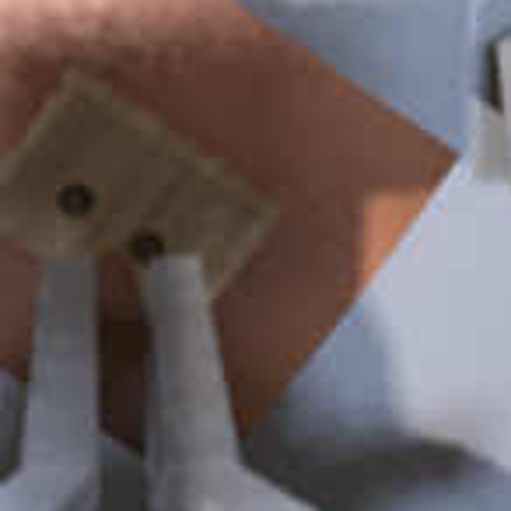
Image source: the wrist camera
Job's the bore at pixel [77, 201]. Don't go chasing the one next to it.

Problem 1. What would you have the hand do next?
Swing the gripped dowel's back end 2 deg toward the bottom of the picture, pivoting on its tip. Move the gripped dowel 4 mm left and 1 mm toward the top of the picture. Then guide it straight in.
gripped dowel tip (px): [113, 267]
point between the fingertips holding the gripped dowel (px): [120, 300]
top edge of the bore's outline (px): [77, 183]
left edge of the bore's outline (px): [58, 201]
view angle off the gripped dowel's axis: 15 deg
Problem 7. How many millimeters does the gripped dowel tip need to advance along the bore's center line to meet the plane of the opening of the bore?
Hard to tell when looking along the axis: roughly 24 to 41 mm. A side view would help.
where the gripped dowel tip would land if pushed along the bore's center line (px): [107, 209]
